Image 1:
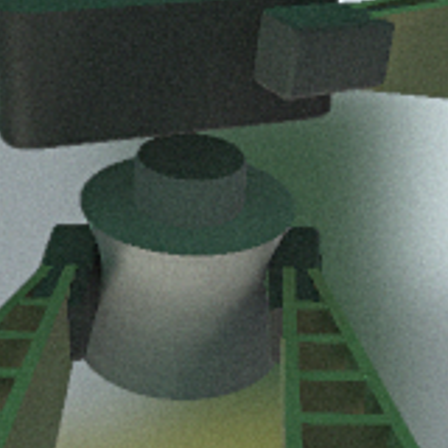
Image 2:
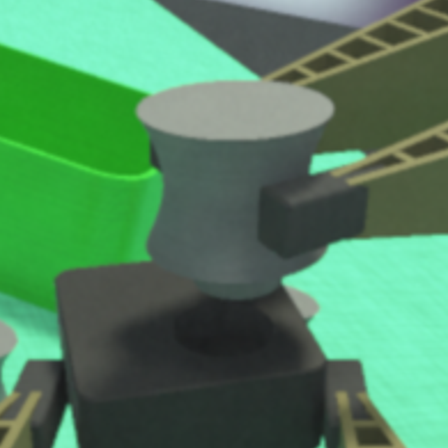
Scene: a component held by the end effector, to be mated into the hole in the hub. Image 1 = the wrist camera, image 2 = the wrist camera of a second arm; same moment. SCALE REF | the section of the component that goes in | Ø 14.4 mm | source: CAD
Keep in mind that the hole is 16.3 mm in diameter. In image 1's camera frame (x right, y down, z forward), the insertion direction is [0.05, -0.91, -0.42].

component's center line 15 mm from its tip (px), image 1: (185, 257)
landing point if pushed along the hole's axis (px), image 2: (237, 323)
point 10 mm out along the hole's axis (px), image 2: (224, 273)
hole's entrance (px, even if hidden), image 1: (194, 87)
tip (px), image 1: (191, 155)
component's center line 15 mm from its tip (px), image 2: (236, 188)
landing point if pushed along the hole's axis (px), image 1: (192, 95)
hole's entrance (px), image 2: (223, 328)
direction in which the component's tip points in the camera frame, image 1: [0.09, -0.90, -0.42]
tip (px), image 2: (238, 278)

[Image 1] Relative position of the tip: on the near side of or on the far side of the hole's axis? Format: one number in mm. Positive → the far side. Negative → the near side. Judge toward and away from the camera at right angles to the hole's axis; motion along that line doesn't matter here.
-2.6

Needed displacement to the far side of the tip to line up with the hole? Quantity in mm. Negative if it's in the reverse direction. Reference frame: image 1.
2.6
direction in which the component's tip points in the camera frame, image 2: [0.00, 0.89, 0.46]
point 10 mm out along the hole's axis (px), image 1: (192, 158)

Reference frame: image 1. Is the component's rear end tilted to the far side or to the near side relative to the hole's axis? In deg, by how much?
0 deg
